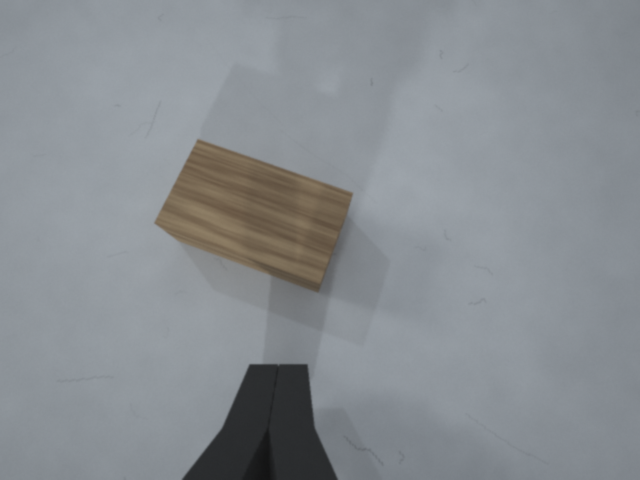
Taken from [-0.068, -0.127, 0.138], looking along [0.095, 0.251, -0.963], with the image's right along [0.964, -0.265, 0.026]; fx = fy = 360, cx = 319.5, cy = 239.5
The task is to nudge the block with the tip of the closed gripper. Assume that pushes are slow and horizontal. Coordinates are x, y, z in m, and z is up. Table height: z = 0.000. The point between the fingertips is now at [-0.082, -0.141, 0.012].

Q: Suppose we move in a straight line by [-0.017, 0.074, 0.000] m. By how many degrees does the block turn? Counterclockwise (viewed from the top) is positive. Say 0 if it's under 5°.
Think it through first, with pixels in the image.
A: The push goes from [279, 396] to [187, 202].
In the image, it goes mostly up.
The center of mass is at [260, 218].
The push's line passes left of the center of mass.
Pushing up, left of the center of mass, turns it clockwise.
Answer: -30

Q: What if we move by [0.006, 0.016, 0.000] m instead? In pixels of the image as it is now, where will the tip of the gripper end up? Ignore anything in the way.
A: [285, 340]
